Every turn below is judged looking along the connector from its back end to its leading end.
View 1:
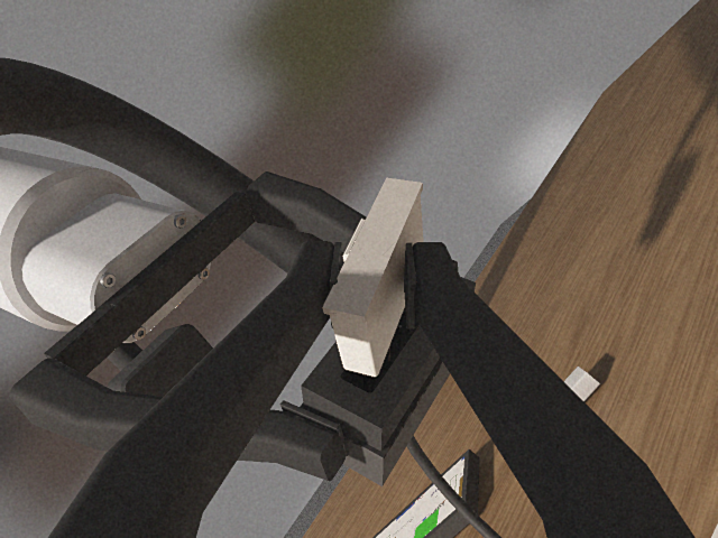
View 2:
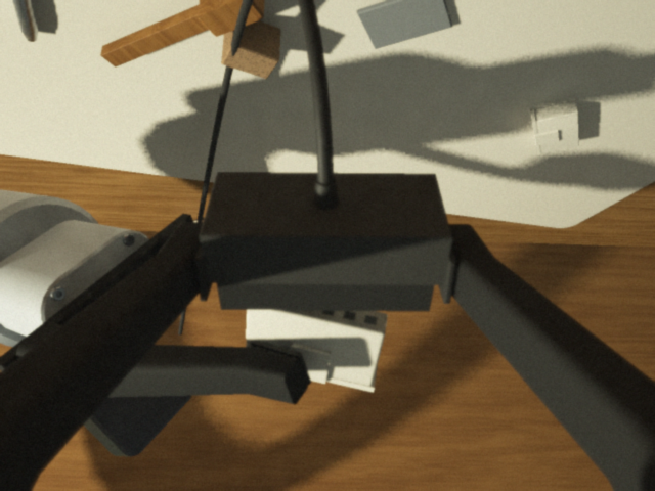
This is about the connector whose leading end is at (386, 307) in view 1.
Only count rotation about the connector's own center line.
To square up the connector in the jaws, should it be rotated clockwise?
no

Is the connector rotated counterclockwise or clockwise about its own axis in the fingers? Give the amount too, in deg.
clockwise, 19.0°

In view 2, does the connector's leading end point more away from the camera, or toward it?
toward
